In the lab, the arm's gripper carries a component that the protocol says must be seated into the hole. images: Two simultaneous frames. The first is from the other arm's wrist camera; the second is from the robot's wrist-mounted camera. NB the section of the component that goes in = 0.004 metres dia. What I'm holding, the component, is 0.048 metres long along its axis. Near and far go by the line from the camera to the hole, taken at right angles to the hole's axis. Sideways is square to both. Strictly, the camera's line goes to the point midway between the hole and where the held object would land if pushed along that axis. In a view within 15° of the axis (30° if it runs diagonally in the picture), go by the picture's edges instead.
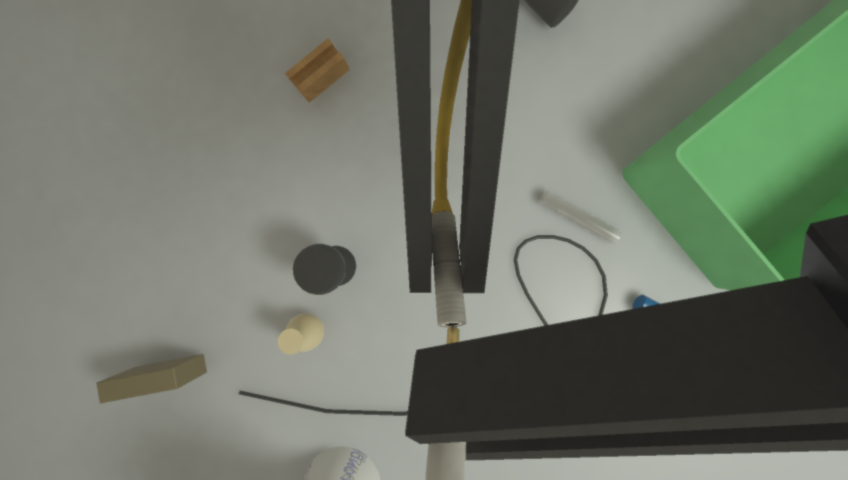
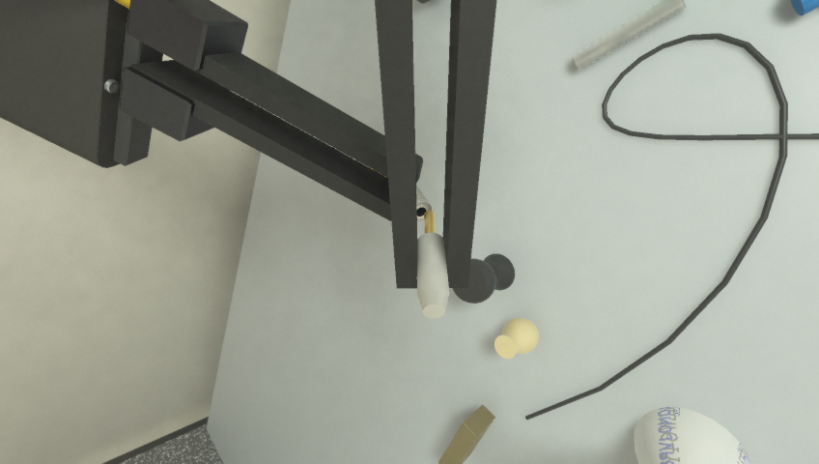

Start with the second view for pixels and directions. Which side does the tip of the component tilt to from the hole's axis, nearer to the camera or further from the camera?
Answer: Further
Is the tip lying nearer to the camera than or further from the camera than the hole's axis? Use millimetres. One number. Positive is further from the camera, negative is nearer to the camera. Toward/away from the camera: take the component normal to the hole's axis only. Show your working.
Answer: The second view: tip at [429, 213], hole at [420, 211]
The first view: tip at [453, 328], hole at [452, 324]
Let g be the gap along the axis, d the offset away from the second view's camera, and s the offset to the right in the second view
s ≈ 2.3 mm
In the second view it looks 2.3 mm out along the axis: 0.65 g + 0.76 d - 0.01 s = 2.3
In the first view it looks 1.3 mm out along the axis: 0.98 g + 0.17 d + 0.13 s = 1.3
Solving: g = 0.6 mm, d = 2.6 mm
Answer: 2.6
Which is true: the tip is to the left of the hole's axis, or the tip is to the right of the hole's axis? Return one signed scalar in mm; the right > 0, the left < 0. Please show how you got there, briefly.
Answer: Tip at [429, 213], hole at [420, 211]
Gap along the axis ≈ 0.6 mm
Pushed straight in, it lands at [428, 212]
Its miss has a component of 6.1 px to the right
Scale that way ≈ 2.6 px/mm
Offset = 6.1 / 2.6 = 2.3 mm
Answer: 2.3
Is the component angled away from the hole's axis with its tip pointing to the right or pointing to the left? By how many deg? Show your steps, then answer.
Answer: Tip at [429, 213]
30 mm back along its center line: [431, 267]
If it were straight, that would be at [462, 264]
The difference has a component of 27.3 px to the left
At about 3.1 px/mm, that's 27.3 / 3.1 = 8.8 mm
Its rear end leans asin(8.8 / 30) = 17° that way, so its tip points to the right
Answer: Right, 17 degrees
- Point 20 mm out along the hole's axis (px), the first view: [458, 394]
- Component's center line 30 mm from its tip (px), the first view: [447, 430]
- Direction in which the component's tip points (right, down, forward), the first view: [0.11, -0.73, 0.67]
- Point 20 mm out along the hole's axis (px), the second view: [441, 243]
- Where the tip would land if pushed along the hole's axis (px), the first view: [453, 326]
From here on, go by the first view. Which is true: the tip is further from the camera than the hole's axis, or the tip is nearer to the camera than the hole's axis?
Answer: Further
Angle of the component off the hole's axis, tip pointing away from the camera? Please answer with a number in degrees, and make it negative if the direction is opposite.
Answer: 18
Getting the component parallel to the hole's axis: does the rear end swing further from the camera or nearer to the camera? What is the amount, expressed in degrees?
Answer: Further, 18 degrees
